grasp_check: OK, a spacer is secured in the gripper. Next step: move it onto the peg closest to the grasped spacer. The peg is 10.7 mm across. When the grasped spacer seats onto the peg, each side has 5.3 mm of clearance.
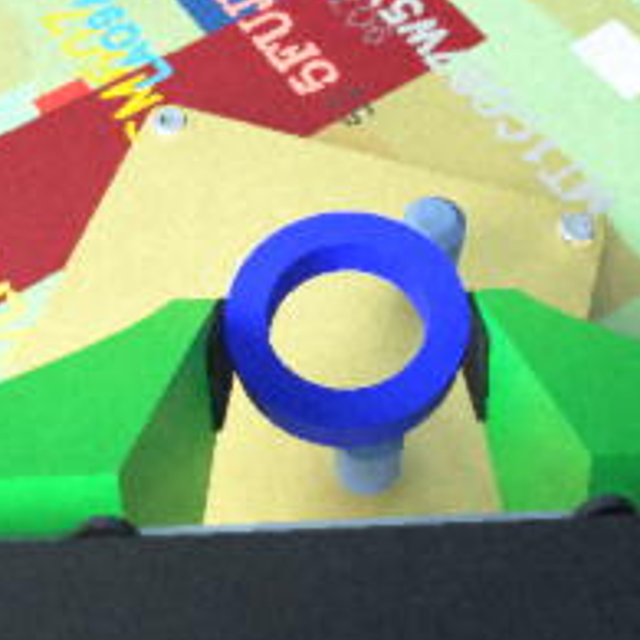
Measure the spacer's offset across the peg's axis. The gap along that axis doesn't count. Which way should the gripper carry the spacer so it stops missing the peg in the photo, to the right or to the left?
It should carry it to the right.
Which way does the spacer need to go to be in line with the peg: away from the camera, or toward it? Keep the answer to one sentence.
It needs to go toward the camera.
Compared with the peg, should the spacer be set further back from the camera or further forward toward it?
Further forward
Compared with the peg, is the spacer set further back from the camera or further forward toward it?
Further back
